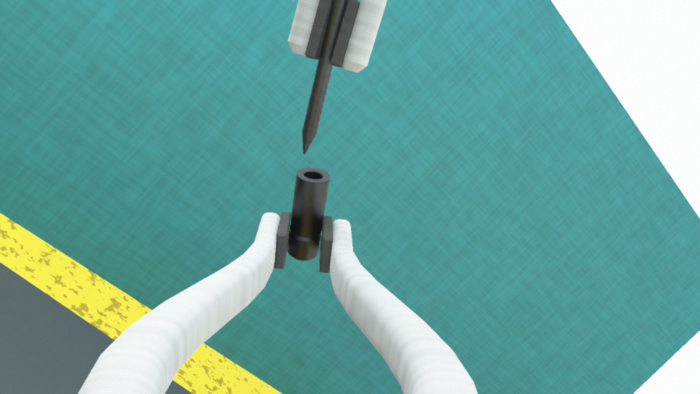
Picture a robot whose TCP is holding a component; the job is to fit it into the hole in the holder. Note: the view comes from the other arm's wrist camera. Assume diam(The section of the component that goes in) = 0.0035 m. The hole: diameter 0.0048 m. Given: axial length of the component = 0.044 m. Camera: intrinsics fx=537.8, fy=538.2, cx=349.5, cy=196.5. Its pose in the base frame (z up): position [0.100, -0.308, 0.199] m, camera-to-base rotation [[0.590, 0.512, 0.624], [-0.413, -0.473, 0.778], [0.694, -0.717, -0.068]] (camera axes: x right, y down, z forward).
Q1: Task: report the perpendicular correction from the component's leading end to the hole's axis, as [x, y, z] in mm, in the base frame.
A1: [2.1, -1.2, 1.7]

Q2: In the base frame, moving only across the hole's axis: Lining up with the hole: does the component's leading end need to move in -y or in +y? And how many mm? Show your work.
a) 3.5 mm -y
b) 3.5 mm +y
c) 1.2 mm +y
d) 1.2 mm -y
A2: Move right ≈ 2.9 mm, along [0.70, -0.41, 0.58]
Move away from the camera ≈ 0.0 mm, along [0.31, 0.91, 0.26]
y: 2.9 × -0.41 + 0.0 × 0.91 = -1.2 mm
Answer: d

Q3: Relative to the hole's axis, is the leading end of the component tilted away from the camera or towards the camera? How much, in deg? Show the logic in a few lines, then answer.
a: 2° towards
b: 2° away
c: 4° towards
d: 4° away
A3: Leading end at (304, 153)
30 mm back along its center line: (333, 30)
If it were straight, that would be at (320, 28)
The difference has a component of 1.9 px away from the camera
At about 0.83 px/mm, that's 1.9 / 0.83 = 2.3 mm
Its rear end leans asin(2.3 / 30) = 4° that way, so its leading end points towards the camera
Answer: c

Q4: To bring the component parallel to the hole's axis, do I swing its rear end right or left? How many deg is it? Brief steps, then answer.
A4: Leading end at (304, 153)
30 mm back along its center line: (333, 30)
If it were straight, that would be at (320, 28)
The difference has a component of 13.2 px right
At about 4.52 px/mm, that's 13.2 / 4.52 = 2.9 mm
Its rear end leans asin(2.9 / 30) = 6° that way, so its leading end points left
Answer: Left, 6°

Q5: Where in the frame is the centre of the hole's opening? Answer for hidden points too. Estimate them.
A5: (313, 174)

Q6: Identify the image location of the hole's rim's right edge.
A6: (322, 176)

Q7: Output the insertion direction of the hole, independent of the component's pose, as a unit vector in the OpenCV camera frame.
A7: [-0.16, 0.88, 0.45]

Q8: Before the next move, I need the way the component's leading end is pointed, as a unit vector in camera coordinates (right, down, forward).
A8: [-0.25, 0.89, 0.37]

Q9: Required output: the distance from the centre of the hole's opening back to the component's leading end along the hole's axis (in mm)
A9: 5.3 mm

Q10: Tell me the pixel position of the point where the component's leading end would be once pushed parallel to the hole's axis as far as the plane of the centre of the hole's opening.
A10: (301, 173)

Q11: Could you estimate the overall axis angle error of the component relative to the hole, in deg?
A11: 7°
